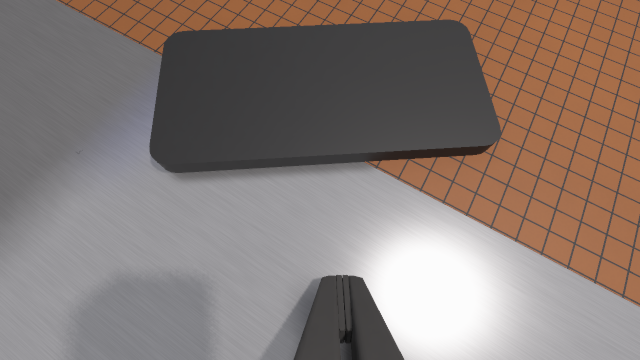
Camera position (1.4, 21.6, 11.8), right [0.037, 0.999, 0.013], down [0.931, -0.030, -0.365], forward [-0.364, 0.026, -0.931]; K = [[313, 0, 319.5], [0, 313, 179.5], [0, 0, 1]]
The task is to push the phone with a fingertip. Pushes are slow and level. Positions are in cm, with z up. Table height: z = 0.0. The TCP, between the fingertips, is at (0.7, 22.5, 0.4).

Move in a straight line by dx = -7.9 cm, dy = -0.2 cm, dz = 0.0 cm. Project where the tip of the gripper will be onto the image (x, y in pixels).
(326, 91)

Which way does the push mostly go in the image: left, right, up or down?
up

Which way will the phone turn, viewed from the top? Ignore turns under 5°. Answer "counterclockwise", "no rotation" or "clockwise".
no rotation
